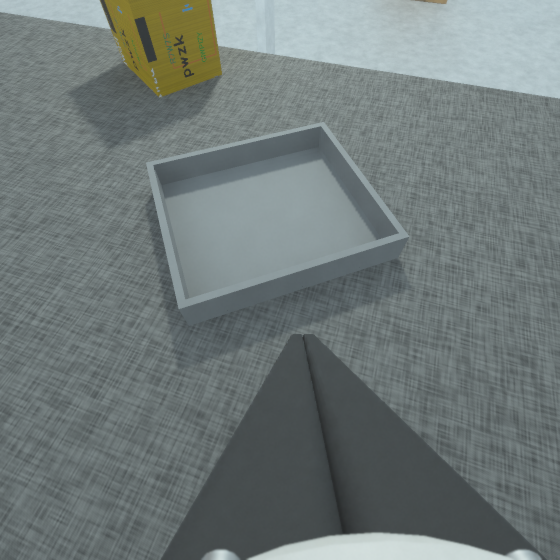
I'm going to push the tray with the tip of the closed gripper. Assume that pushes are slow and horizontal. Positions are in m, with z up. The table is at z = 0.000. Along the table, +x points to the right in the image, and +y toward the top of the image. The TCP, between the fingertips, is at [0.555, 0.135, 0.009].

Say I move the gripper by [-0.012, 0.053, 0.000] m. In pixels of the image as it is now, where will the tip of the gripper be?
[278, 249]

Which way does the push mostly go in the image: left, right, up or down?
up

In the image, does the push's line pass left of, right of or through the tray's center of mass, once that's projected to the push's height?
Through it

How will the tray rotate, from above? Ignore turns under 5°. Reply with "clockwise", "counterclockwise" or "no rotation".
no rotation
